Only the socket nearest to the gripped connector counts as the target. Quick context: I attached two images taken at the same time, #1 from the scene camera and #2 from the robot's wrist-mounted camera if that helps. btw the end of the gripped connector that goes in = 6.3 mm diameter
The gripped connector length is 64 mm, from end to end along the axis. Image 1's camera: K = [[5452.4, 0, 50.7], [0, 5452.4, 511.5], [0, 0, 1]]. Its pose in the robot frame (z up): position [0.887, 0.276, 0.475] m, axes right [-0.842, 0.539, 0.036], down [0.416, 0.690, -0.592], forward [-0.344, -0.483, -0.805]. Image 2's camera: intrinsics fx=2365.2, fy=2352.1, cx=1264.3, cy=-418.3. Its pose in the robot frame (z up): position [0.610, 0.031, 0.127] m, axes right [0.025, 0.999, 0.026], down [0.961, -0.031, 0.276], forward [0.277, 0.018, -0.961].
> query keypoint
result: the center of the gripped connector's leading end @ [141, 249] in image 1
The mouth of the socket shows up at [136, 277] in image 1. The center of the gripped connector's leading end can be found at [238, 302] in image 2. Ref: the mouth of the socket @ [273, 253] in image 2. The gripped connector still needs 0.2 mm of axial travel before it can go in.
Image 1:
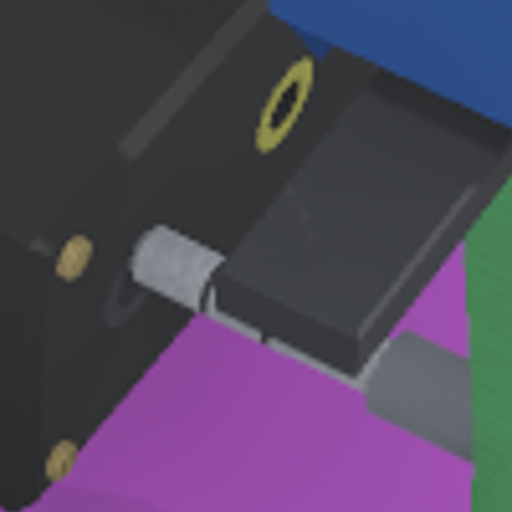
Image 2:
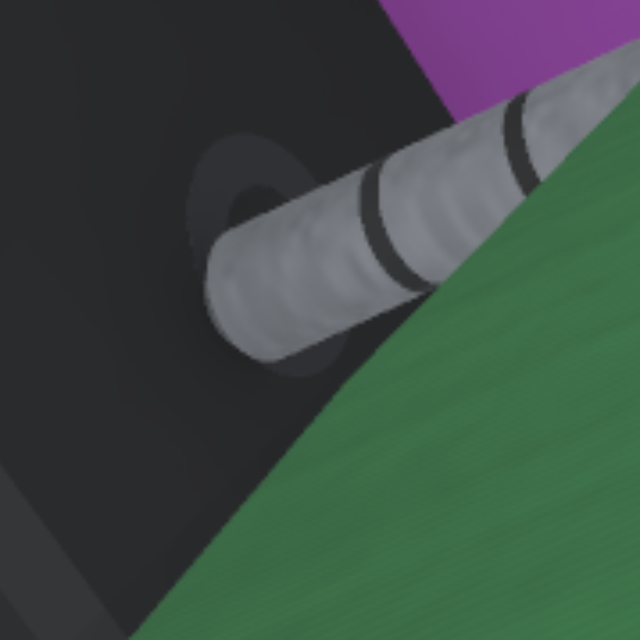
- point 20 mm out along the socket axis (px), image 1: [295, 363]
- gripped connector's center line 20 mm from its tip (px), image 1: [304, 330]
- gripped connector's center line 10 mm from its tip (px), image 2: [423, 216]
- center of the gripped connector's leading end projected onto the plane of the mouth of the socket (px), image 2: [233, 304]
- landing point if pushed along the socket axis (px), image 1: [139, 248]
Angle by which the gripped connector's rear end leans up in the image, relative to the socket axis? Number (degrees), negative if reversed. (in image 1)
2
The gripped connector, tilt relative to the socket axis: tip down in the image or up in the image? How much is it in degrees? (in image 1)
2° down
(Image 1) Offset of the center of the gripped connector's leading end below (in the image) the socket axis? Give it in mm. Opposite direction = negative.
-3
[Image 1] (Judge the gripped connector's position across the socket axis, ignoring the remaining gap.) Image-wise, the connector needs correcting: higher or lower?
Lower
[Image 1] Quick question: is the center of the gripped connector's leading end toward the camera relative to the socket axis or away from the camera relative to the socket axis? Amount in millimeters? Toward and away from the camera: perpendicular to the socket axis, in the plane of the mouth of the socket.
4 mm toward
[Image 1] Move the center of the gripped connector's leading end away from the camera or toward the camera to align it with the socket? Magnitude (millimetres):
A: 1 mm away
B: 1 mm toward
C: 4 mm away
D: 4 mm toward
C
